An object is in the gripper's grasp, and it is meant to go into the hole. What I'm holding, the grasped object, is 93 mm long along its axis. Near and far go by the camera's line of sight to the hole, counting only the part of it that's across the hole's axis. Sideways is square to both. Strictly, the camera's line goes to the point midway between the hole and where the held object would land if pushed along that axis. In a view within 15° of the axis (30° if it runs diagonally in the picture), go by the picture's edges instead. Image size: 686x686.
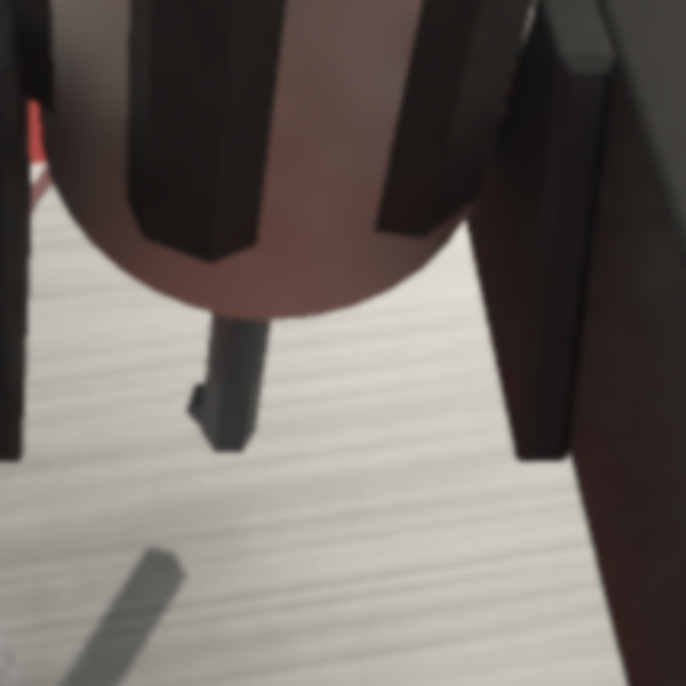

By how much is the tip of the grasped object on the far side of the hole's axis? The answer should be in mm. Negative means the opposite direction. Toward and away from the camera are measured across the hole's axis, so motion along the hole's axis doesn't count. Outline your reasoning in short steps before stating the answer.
Leading end at x=227, y=431, hole at x=216, y=406
Gap along the axis ≈ 6.4 mm
Pushed straight in, it lands at x=210, y=472
Its miss has a component of 62.0 px to the near side
Scale that way ≈ 15.92 px/mm
Offset = 62.0 / 15.92 = 3.9 mm
Answer: -3.9
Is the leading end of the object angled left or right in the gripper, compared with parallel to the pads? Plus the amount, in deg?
0°
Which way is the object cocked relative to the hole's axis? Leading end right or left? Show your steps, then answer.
Leading end at x=227, y=431
30 mm back along its center line: x=256, y=187
If it were straight, that would be at x=329, y=190
The difference has a component of 68.8 px left
At about 22.03 px/mm, that's 68.8 / 22.03 = 3.1 mm
Its upper end leans asin(3.1 / 30) = 6° that way, so its leading end points right
Answer: right
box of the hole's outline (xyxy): [186, 379, 246, 434]
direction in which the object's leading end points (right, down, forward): [0.00, 0.49, 0.87]
